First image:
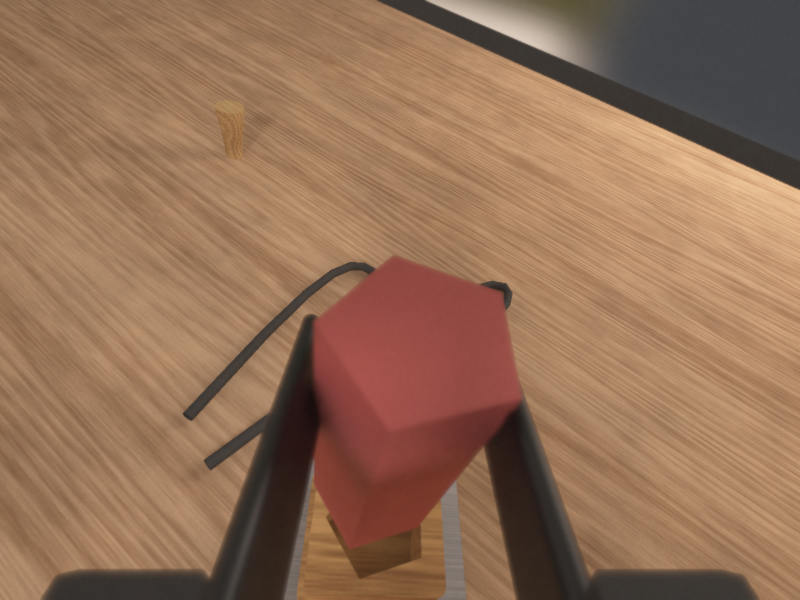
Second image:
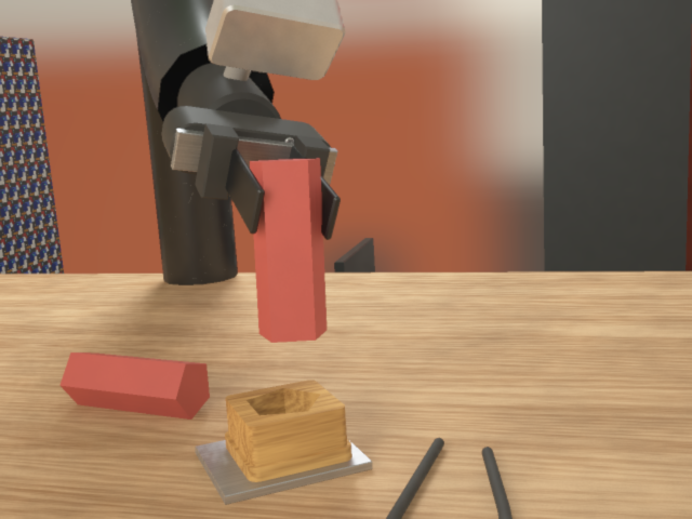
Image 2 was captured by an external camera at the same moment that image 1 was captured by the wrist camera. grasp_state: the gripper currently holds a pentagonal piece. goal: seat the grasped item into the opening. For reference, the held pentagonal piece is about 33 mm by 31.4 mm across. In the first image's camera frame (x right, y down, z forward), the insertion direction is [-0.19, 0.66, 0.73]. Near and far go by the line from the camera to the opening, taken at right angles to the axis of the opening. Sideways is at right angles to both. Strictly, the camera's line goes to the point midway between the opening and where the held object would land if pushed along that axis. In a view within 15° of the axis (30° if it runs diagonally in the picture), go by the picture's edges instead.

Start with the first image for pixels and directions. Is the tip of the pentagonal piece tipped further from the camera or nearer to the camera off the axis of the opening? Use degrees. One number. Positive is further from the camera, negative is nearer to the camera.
3

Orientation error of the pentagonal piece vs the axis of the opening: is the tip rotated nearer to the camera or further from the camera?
Further

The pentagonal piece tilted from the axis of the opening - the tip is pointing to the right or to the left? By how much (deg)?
1° right

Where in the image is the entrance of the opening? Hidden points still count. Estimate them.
[378, 520]

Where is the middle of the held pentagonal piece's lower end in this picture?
[371, 488]

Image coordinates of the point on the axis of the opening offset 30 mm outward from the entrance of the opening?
[393, 493]

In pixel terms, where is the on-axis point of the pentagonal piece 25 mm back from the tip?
[381, 459]

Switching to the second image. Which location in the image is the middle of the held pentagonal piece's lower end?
[293, 334]

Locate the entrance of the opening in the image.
[283, 401]

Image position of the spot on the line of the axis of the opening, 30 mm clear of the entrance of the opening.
[279, 341]

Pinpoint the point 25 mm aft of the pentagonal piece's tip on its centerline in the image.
[290, 283]

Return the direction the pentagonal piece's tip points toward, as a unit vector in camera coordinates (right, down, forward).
[0.04, 0.99, 0.15]

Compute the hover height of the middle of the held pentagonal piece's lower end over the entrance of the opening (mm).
32.5

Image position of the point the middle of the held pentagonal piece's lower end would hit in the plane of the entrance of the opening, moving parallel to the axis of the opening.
[298, 398]

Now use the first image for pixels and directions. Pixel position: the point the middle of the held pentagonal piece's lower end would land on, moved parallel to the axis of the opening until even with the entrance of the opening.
[358, 518]

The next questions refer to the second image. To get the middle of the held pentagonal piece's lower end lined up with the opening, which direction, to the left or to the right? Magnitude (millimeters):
7.0 mm left

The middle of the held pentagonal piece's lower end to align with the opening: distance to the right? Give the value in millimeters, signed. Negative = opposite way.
-7.0
